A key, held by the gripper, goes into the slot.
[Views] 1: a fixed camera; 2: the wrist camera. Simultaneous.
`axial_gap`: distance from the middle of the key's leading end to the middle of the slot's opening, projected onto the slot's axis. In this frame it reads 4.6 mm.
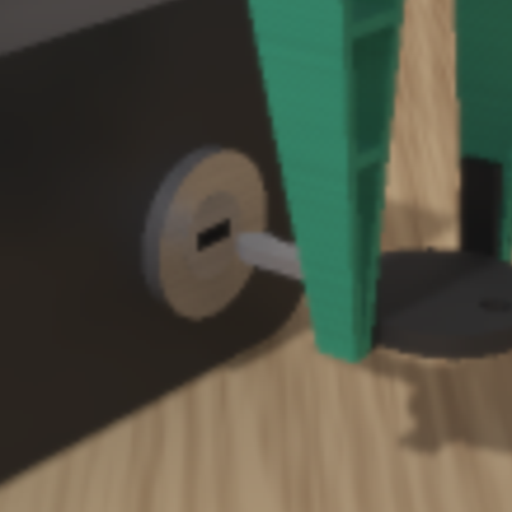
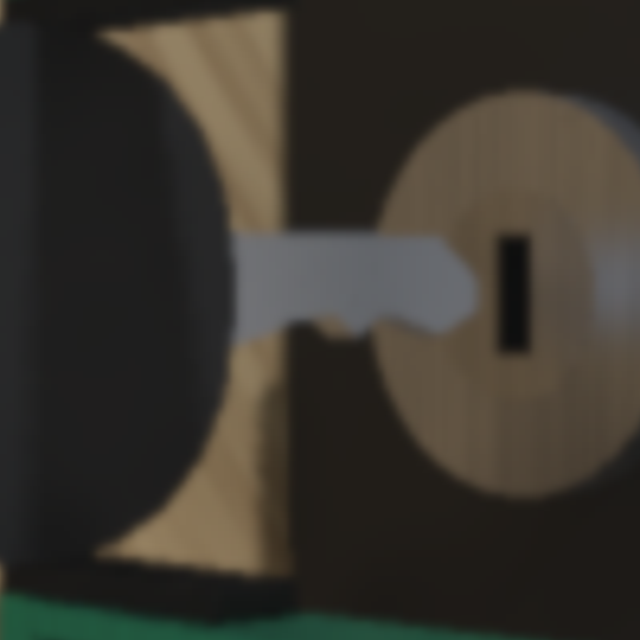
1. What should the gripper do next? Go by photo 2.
It's lined up and straight, so guide it straight in.
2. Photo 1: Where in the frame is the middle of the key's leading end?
(240, 241)
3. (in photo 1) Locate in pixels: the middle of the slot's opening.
(214, 234)
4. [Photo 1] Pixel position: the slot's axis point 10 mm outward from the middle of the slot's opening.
(272, 251)
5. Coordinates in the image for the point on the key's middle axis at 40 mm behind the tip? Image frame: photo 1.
(492, 316)
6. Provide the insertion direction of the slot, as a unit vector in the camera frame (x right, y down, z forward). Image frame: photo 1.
[-0.78, -0.17, 0.60]
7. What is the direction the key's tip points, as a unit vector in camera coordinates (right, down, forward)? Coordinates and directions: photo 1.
[-0.78, -0.18, 0.60]
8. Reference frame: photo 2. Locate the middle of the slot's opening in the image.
(513, 294)
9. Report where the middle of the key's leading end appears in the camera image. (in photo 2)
(460, 294)
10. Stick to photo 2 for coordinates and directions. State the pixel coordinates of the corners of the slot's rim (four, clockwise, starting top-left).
(495, 234), (531, 233), (531, 355), (495, 354)
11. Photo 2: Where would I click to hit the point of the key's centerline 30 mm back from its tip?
(51, 293)
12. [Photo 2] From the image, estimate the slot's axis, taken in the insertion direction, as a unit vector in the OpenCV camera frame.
[0.79, 0.00, 0.62]
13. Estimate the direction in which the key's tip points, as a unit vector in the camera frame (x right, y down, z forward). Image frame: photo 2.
[0.79, 0.00, 0.61]
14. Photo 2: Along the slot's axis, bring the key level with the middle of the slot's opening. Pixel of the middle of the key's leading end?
(514, 294)
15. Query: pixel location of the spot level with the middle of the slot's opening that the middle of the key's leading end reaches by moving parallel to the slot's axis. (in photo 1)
(214, 233)
